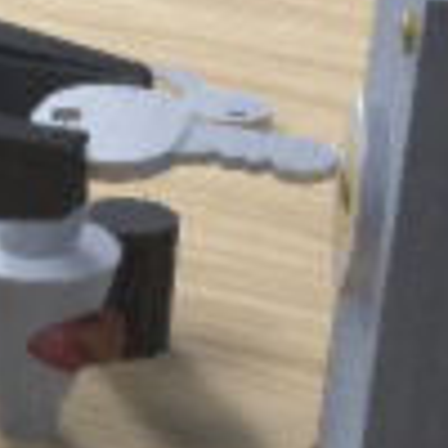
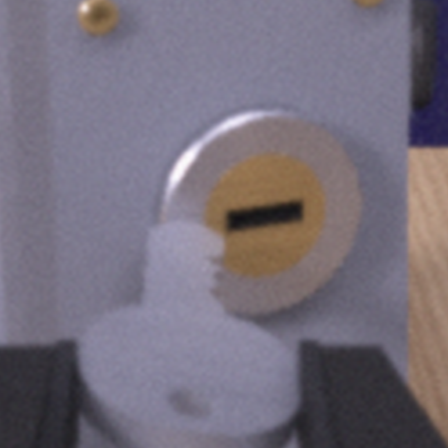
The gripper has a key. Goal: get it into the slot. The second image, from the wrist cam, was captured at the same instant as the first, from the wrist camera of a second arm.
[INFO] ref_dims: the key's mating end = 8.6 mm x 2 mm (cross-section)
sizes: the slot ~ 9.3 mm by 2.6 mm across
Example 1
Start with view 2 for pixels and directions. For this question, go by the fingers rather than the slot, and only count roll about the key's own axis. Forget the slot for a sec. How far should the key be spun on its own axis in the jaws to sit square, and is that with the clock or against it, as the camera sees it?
9 degrees against the clock
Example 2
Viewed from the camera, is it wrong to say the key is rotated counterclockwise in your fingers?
Yes
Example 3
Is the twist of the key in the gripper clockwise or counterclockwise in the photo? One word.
clockwise
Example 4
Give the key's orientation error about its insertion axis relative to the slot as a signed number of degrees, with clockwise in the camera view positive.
10°
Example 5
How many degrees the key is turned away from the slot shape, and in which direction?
10° clockwise
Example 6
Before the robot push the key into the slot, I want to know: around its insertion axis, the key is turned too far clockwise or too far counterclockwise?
Too far clockwise
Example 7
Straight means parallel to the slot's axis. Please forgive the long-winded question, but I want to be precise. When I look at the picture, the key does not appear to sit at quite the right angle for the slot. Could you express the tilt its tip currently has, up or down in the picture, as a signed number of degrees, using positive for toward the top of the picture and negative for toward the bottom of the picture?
+3°
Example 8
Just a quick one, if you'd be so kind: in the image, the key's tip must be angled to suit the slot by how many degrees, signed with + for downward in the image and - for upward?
+3°
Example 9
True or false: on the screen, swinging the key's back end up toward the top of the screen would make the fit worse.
False
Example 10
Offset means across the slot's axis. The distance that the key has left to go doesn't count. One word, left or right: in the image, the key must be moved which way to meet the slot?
right
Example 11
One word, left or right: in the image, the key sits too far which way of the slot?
left
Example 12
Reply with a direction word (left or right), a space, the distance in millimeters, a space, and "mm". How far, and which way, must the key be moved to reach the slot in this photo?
right 9.2 mm
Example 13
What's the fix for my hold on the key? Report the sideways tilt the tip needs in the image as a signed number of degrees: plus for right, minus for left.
-17°
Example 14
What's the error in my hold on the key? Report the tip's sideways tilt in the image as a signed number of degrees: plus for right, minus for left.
17°
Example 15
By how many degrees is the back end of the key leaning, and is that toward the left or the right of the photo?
17°, toward the left.
